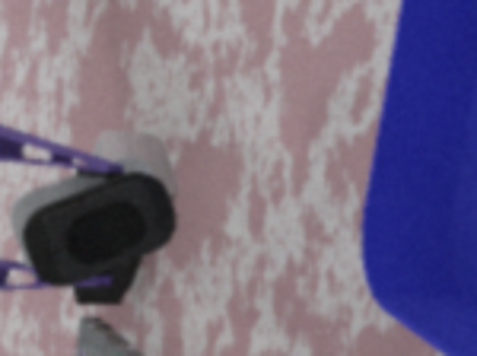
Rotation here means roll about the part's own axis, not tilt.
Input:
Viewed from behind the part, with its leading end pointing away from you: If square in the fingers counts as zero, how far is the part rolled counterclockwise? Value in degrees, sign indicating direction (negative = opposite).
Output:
-26
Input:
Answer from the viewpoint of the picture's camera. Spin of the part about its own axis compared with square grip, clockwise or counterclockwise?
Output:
Counterclockwise
